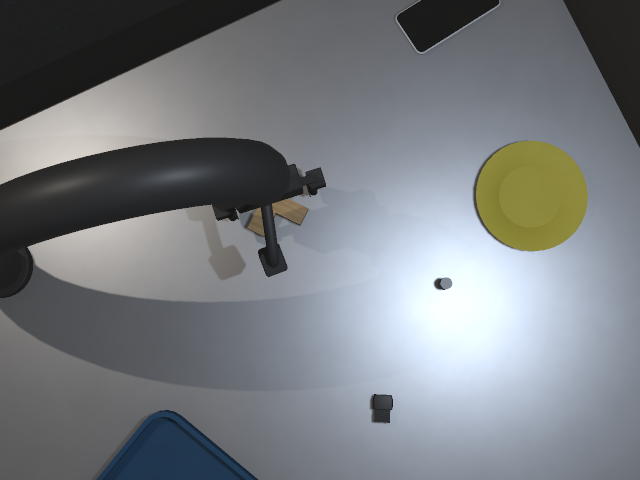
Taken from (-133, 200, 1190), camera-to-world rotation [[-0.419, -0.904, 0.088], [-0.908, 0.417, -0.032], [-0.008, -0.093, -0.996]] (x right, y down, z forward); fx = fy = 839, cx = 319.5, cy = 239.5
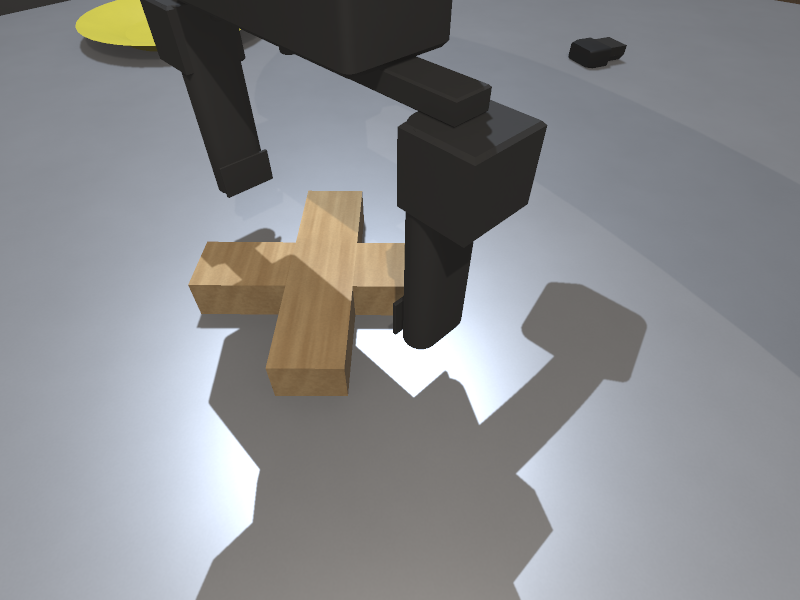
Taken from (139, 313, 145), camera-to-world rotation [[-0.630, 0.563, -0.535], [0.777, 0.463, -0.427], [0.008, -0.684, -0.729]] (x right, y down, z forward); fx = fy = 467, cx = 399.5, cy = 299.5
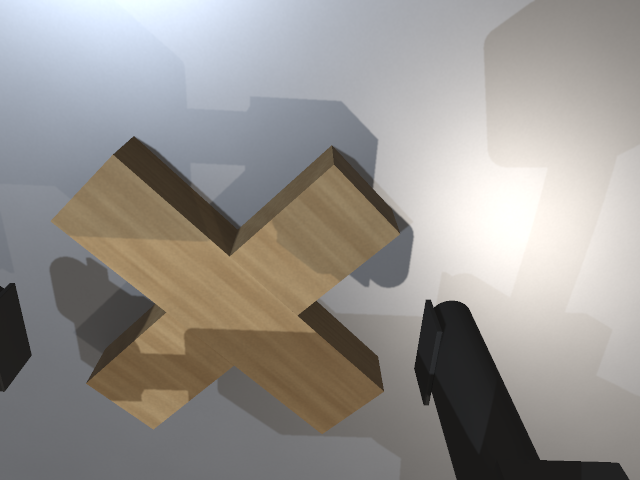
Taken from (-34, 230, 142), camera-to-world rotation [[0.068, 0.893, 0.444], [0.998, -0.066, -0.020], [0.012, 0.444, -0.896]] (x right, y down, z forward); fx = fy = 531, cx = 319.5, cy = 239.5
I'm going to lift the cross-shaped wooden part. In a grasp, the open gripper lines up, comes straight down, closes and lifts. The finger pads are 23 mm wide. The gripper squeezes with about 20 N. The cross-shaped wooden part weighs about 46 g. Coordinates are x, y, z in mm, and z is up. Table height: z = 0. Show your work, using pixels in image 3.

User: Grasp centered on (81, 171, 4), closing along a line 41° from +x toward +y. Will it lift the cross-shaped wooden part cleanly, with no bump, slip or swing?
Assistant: Open fingertips: (19, 281) and (274, 455)
Their height above the table: 4 mm
Way in: clear.
The fingers overlap it by 13 mm from their tips.
Width at the pads: 26 mm
Once gripped, the pads press on it head-on.
Weight: about 46 g
Center of mass: (235, 297), 43 mm horizontally from the middle of where it's gripped
The pads can hold that.
Answer: Yes.
